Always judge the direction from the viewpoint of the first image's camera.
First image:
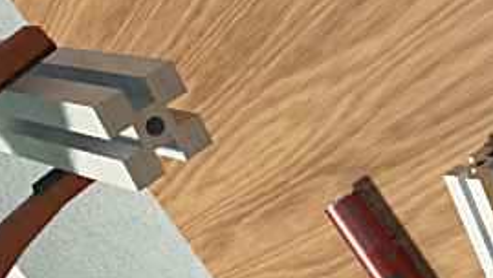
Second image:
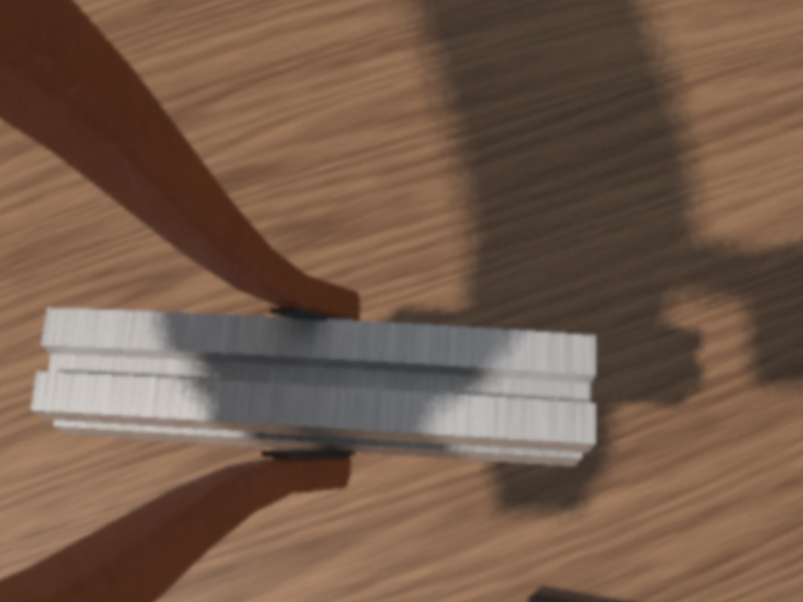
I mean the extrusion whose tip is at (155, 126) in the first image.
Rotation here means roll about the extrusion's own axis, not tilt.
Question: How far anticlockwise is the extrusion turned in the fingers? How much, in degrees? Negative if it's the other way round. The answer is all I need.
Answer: -14
